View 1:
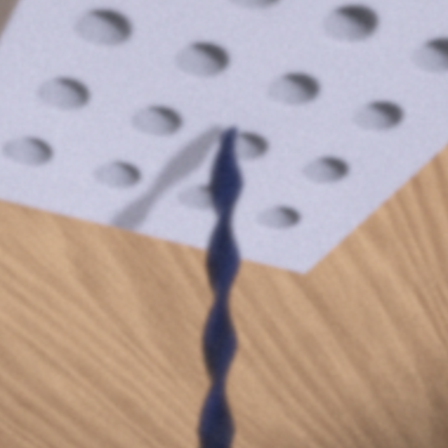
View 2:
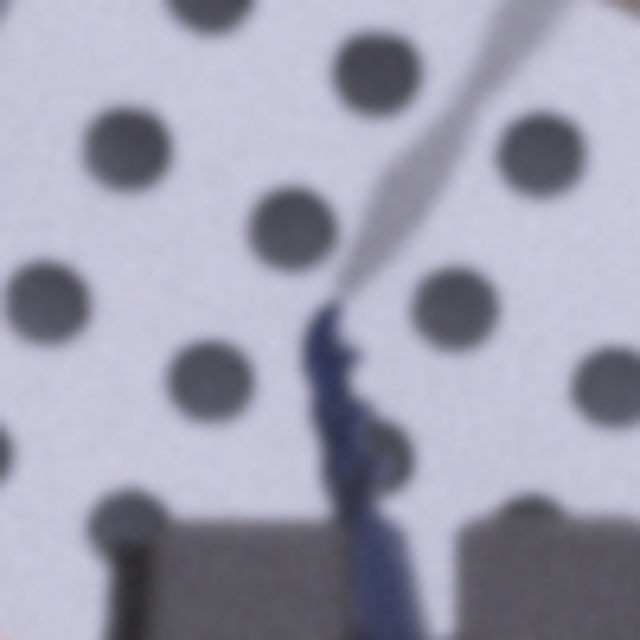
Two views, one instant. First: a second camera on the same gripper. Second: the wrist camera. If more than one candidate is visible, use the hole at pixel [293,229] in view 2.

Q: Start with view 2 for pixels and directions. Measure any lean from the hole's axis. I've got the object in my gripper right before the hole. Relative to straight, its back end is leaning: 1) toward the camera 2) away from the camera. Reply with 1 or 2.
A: 1
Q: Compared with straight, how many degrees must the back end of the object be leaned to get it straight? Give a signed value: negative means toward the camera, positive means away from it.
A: +4°
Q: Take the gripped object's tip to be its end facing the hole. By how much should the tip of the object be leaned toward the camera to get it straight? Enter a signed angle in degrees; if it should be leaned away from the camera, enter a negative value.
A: 4°
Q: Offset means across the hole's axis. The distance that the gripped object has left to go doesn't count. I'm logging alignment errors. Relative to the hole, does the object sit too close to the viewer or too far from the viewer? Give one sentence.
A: It sits too far from the viewer.
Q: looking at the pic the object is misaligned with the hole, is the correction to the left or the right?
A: to the left
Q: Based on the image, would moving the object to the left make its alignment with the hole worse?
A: No
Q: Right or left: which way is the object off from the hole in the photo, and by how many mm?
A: Right, 2.3 mm
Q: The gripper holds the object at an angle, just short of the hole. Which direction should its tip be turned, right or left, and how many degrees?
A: Right, 4 degrees
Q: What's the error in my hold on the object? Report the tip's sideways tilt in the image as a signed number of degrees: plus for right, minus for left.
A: -4°
